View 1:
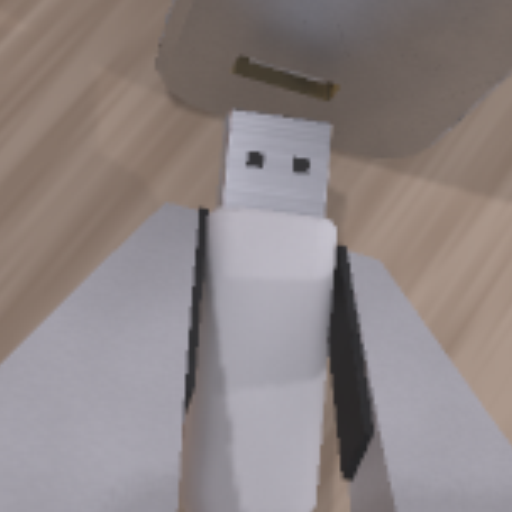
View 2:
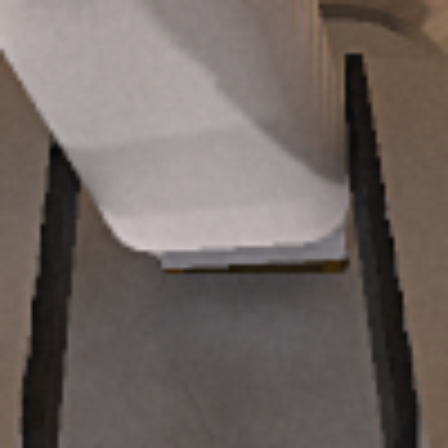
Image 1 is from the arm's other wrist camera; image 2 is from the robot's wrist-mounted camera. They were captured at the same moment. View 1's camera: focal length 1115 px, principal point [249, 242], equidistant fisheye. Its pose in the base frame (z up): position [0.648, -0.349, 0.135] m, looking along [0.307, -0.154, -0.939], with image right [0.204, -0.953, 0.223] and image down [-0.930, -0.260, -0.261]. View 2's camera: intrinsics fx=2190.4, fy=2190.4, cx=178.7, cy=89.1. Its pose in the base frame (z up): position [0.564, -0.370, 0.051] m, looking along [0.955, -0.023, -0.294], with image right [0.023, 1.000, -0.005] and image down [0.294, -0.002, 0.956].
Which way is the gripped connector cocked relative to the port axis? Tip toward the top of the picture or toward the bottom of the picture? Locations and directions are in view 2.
Down

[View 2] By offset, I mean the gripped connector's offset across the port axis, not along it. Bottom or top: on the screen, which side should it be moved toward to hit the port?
top

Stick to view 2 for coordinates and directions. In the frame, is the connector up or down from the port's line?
It's down from the line in the frame.

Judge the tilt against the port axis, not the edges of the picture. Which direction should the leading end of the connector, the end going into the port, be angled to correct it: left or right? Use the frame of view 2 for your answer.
left

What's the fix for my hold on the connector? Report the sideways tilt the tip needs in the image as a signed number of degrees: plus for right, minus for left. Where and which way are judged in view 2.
-8°

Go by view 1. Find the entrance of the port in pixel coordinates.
[285, 79]

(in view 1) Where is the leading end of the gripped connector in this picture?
[277, 120]

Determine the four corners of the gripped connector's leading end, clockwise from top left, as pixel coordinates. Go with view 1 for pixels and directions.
[230, 107], [332, 122], [322, 132], [224, 118]

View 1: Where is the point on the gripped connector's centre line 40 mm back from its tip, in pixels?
[248, 468]

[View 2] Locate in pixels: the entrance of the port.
[254, 235]

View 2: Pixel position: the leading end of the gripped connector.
[254, 231]

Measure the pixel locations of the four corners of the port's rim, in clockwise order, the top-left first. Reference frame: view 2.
[160, 198], [347, 197], [349, 273], [159, 273]

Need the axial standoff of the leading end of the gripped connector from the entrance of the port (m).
0.0061 m

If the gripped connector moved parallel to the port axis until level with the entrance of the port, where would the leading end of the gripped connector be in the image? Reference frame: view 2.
[254, 252]

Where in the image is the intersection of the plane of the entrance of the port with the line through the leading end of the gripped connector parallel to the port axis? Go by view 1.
[287, 75]

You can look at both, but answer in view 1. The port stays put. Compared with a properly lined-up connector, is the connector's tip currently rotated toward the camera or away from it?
The tip is rotated 6° toward the camera.

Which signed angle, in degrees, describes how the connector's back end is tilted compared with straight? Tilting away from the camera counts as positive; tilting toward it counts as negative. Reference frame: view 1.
+6°

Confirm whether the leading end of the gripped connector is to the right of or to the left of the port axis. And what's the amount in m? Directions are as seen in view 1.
Right, 0.0002 m
